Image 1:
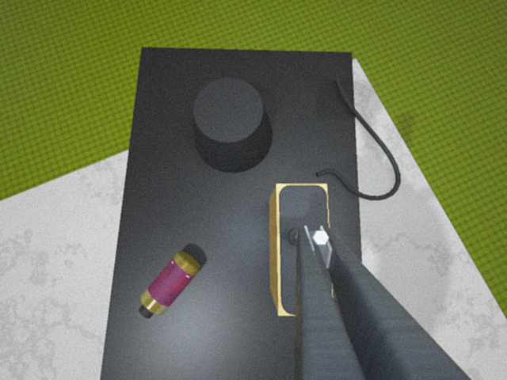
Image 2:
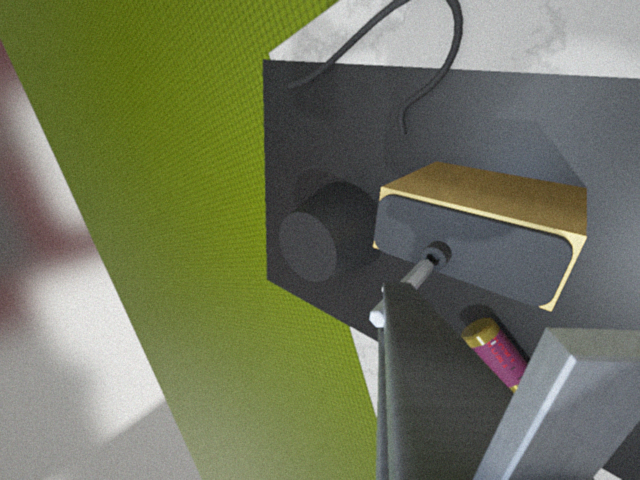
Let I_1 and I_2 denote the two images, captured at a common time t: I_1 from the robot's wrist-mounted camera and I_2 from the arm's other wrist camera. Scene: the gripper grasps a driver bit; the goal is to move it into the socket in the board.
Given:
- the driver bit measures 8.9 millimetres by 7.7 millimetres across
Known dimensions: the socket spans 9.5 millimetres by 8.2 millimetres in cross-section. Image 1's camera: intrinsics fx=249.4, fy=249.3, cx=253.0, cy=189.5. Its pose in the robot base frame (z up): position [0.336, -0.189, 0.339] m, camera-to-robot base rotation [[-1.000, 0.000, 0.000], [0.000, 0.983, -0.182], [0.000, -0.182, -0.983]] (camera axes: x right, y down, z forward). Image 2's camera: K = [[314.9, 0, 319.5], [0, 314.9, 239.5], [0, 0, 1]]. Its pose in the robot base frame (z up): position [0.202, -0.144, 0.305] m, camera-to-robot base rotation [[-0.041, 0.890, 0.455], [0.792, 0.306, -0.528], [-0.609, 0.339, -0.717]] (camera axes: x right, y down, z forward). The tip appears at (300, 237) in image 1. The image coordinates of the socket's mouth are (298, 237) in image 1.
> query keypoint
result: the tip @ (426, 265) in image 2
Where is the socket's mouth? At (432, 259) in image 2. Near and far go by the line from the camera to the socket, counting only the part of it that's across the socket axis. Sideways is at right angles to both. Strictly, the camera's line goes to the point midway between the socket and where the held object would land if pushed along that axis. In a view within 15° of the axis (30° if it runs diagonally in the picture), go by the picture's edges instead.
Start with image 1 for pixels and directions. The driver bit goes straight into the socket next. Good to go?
Yes. It's lined up and straight, so push it straight in.
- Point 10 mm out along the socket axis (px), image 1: (300, 237)
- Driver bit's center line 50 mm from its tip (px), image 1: (315, 237)
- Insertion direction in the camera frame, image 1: [0.00, 0.18, 0.98]
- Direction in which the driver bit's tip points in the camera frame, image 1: [0.00, 0.18, 0.98]
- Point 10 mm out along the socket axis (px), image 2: (426, 265)
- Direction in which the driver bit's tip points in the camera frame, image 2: [0.61, -0.34, 0.72]
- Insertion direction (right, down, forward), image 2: [0.61, -0.34, 0.72]
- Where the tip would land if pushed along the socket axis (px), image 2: (432, 259)
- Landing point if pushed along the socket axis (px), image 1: (298, 237)
